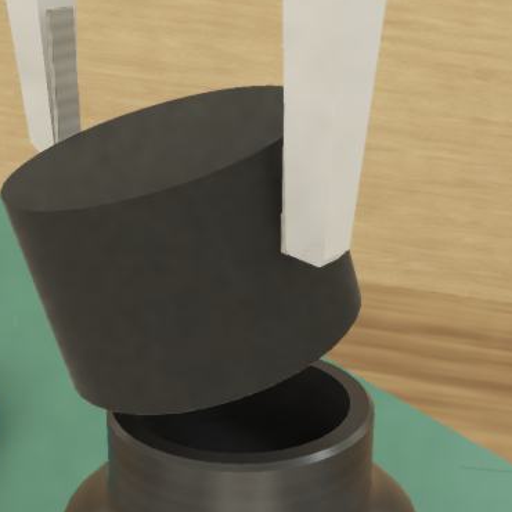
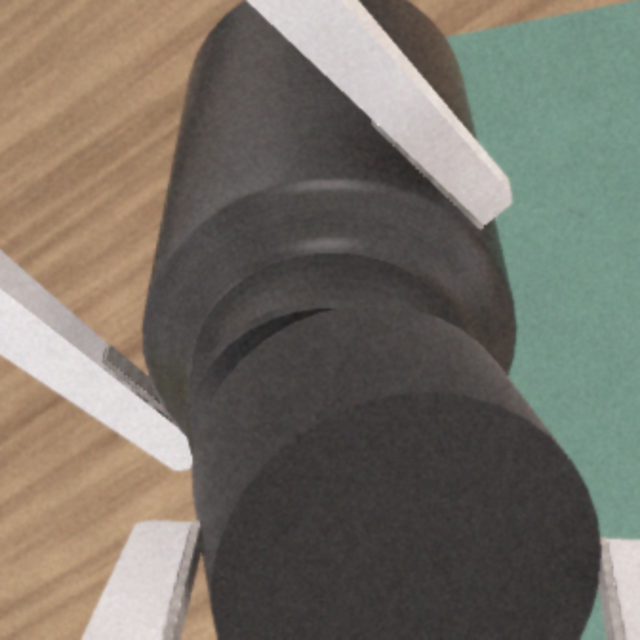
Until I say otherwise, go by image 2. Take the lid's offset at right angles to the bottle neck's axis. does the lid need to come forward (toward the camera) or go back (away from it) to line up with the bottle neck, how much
back, 1.4 mm
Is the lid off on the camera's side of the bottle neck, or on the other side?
the camera's side
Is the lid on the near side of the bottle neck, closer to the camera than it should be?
Yes
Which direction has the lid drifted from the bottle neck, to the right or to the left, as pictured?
It has drifted to the right.
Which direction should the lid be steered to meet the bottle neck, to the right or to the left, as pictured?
It should be steered to the left.
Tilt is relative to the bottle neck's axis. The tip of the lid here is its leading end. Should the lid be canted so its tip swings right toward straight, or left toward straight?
Right
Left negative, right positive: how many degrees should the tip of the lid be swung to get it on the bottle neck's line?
9°
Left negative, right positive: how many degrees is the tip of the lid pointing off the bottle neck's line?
-9°
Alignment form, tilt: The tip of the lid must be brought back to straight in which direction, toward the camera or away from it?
The tip must be brought back 13° toward the camera.
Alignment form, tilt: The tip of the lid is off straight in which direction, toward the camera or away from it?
The tip is off straight by 13° away from the camera.
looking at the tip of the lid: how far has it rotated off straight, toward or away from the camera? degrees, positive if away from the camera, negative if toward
+13°
